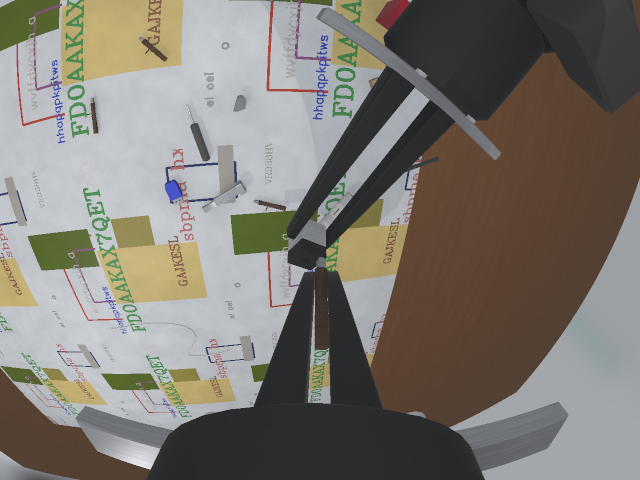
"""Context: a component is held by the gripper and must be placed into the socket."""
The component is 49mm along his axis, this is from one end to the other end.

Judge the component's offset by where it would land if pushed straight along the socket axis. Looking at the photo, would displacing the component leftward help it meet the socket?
Yes
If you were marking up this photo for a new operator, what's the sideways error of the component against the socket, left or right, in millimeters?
Right, 7.9 mm
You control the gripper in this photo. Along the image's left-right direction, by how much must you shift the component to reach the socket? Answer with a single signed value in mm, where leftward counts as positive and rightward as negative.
+7.9 mm
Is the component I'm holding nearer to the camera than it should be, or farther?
It's nearer than it should be.
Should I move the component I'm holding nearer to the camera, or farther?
I should move it farther.
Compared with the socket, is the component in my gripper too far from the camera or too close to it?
It's too close to the camera.
